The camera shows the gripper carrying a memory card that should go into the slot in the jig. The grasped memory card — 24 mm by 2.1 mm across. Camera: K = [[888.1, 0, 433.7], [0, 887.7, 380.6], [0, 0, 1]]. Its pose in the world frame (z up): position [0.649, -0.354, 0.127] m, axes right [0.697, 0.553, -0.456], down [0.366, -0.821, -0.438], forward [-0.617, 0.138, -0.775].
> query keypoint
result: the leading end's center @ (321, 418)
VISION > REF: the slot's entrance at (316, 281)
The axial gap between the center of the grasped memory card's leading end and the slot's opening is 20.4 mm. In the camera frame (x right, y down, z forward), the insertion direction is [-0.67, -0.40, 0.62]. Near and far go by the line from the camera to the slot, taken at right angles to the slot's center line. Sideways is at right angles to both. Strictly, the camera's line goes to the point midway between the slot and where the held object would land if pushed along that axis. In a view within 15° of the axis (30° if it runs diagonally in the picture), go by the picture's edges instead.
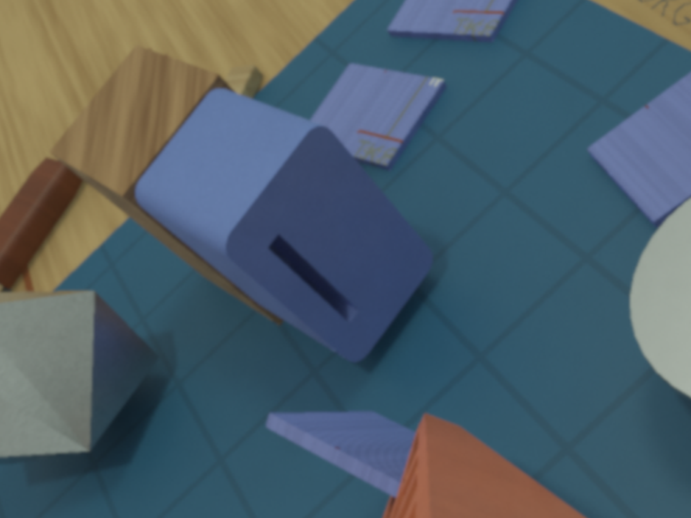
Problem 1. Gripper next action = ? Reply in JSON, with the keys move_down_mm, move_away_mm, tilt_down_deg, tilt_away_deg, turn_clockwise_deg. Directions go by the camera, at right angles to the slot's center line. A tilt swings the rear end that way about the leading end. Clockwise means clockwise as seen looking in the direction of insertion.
{"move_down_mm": -18.3, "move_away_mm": 2.0, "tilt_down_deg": 6, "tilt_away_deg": -6, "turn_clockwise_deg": 24}

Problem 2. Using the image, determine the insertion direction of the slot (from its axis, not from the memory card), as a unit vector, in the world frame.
[-1.00, 0.04, 0.00]

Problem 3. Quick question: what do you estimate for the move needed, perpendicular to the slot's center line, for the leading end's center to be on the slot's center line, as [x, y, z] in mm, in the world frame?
[0.8, 18.4, -0.2]

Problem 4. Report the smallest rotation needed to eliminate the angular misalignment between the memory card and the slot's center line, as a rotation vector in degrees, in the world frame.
[0, -5, -7]

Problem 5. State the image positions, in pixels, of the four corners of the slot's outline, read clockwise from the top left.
(278, 233), (358, 310), (349, 323), (267, 247)

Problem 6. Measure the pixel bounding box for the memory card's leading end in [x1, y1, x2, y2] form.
[264, 410, 371, 426]

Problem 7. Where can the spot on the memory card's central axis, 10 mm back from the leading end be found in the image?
(369, 442)

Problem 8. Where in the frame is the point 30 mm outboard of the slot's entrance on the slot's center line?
(433, 347)

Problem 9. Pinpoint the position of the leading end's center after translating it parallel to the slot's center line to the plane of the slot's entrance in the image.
(250, 366)

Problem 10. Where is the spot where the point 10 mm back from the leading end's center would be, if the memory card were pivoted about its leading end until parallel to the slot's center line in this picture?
(362, 446)

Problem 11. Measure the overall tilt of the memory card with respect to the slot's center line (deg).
9
